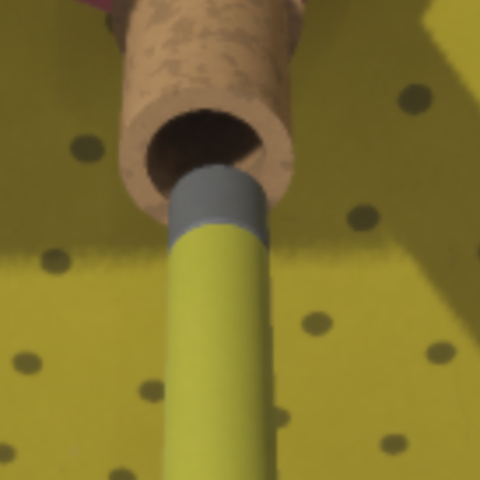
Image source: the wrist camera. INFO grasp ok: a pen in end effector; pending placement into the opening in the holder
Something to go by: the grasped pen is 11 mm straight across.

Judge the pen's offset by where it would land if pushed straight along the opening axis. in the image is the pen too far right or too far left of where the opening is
too far right
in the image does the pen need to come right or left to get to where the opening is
left
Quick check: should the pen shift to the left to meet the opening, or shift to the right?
It should shift to the left.
